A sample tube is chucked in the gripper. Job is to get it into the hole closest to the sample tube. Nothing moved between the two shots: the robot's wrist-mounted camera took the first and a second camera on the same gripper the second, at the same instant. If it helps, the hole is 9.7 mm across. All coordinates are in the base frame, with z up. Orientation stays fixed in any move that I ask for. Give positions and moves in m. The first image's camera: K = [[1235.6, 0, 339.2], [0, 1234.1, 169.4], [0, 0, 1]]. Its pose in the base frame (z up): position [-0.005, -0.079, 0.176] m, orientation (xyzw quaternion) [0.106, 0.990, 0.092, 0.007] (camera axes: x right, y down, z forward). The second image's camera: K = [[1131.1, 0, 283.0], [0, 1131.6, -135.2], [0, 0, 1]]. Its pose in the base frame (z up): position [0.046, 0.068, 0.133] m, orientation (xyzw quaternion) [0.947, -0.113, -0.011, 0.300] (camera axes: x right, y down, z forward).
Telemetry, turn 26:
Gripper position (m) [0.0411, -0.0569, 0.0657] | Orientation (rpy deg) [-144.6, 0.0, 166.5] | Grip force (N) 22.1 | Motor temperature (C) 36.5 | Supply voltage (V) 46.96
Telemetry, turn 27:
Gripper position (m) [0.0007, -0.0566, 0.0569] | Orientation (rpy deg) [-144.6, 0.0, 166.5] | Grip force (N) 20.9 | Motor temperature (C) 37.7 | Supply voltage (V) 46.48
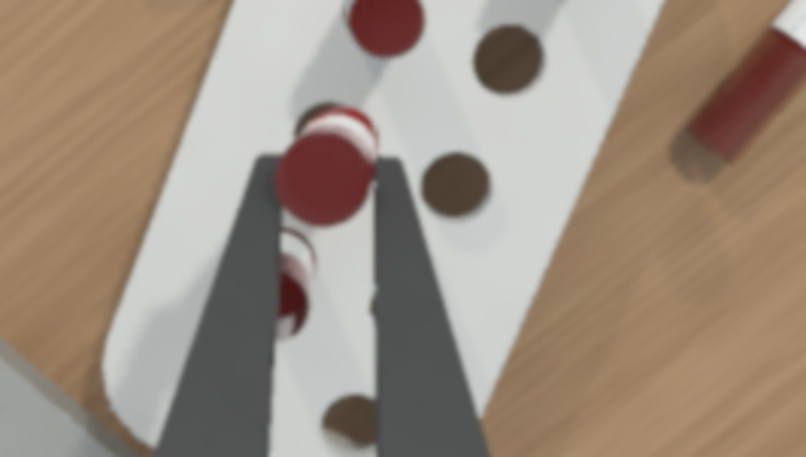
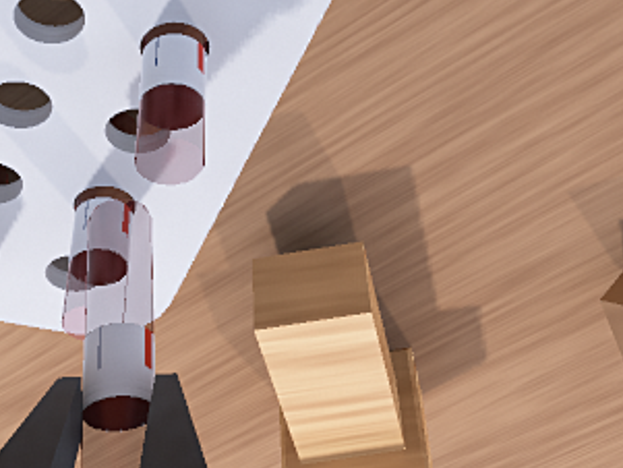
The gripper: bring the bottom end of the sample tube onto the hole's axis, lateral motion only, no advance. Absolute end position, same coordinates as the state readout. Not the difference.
[0.0028, -0.0553, 0.0569]
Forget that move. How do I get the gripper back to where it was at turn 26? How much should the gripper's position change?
[0.0404, -0.0003, 0.0088]
